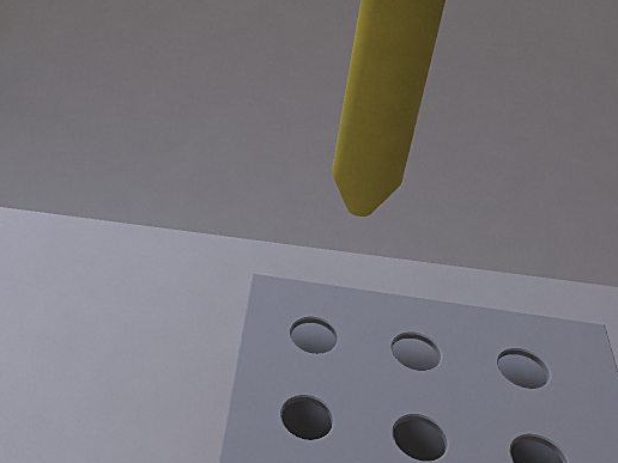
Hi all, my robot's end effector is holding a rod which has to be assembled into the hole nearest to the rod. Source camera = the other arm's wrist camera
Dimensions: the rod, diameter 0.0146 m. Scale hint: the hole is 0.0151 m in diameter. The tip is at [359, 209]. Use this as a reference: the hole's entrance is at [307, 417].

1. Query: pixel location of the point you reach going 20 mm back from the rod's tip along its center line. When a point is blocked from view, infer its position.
[376, 128]

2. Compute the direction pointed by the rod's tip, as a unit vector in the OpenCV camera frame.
[0.00, 0.80, 0.60]

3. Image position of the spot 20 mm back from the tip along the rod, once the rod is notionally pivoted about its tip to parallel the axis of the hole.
[377, 133]

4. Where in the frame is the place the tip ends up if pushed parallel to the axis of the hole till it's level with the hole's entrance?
[310, 419]

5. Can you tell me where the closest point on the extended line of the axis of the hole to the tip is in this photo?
[355, 207]

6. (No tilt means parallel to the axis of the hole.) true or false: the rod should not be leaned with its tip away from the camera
false

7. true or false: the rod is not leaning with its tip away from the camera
true

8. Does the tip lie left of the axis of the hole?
No

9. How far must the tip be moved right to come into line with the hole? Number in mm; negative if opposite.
-1.0

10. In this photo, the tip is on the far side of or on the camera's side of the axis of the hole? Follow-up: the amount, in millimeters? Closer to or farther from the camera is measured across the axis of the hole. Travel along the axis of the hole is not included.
0.6 mm to the camera's side
